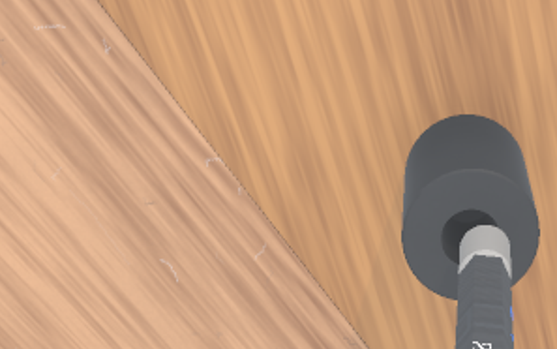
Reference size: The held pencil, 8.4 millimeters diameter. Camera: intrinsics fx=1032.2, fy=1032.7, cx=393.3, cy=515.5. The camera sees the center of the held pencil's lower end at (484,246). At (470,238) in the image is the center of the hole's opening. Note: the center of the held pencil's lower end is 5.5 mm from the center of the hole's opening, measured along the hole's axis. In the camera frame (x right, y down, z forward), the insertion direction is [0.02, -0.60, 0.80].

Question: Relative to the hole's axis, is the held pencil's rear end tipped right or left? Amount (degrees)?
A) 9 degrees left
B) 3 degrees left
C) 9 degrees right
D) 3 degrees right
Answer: B
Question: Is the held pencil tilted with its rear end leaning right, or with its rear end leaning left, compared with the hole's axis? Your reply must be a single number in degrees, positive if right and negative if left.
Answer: -3
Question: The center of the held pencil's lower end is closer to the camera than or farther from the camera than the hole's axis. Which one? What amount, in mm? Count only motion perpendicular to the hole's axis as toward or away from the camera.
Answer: 0.5 mm closer
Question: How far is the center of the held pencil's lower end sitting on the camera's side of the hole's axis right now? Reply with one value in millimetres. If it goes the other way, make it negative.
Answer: 0.5
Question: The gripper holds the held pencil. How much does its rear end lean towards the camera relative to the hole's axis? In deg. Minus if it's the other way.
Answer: -1
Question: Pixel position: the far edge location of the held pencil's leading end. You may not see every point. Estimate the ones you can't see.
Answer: (486,264)
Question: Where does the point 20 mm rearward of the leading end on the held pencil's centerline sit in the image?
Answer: (484,300)
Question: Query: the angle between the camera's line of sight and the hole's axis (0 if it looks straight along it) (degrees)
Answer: 22
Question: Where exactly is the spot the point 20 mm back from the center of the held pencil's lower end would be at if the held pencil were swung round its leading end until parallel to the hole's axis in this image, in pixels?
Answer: (490,296)
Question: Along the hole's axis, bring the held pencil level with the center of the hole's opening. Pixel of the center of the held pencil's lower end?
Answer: (483,234)
